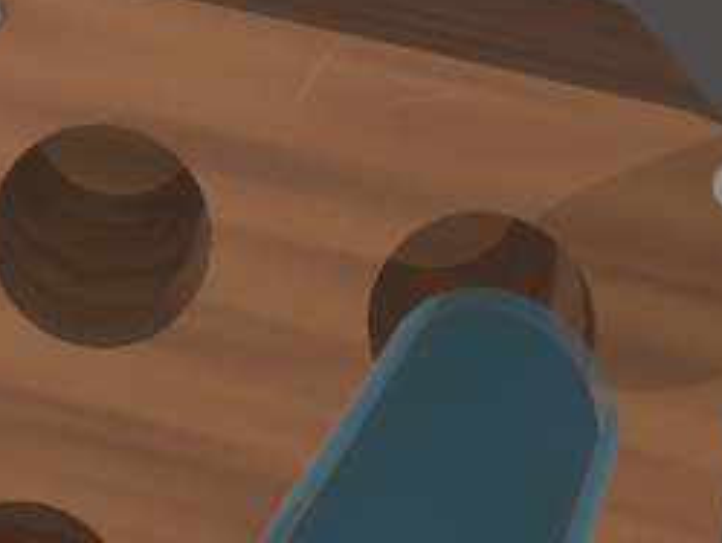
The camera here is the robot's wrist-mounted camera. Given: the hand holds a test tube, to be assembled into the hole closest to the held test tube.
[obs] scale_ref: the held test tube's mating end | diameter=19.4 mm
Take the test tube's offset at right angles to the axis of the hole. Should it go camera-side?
No.
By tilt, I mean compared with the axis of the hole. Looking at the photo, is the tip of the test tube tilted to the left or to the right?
To the right.
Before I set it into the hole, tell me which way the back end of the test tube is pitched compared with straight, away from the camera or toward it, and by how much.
Toward the camera by 7.9°
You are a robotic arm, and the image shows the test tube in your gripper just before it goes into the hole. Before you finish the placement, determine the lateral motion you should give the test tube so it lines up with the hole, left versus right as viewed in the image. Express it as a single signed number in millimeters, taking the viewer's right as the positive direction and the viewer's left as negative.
+1 mm
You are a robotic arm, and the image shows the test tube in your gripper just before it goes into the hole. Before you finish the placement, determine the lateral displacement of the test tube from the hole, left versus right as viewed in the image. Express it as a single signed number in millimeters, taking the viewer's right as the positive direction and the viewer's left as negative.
-1 mm
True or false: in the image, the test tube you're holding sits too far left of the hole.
True
